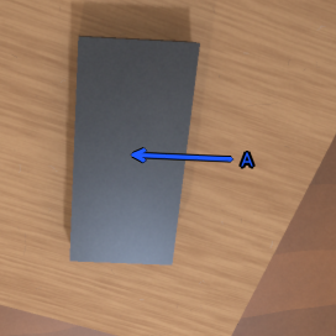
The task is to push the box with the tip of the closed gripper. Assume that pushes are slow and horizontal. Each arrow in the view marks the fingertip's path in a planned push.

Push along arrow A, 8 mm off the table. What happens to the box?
It slides along with almost no turn.

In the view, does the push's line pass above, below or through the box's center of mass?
Through it

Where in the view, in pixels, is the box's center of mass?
(127, 156)

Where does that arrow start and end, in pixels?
From (230, 159) to (133, 154)
